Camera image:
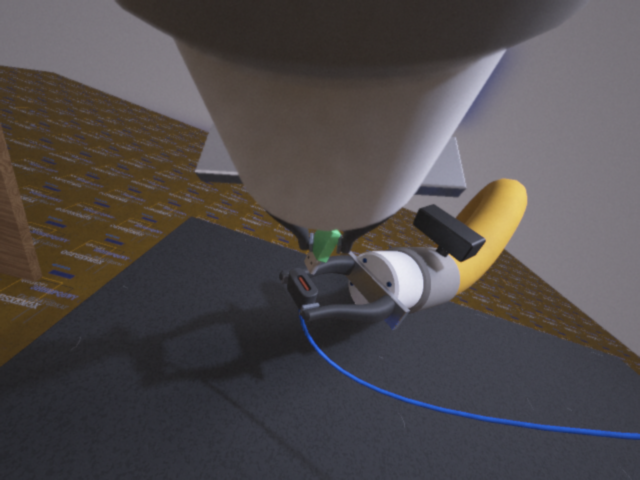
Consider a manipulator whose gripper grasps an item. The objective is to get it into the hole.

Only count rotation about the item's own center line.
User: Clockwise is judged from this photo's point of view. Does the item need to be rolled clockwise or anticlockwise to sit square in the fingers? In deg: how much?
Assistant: Clockwise, 24 deg
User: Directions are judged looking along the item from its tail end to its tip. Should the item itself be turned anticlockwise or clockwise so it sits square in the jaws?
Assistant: Clockwise
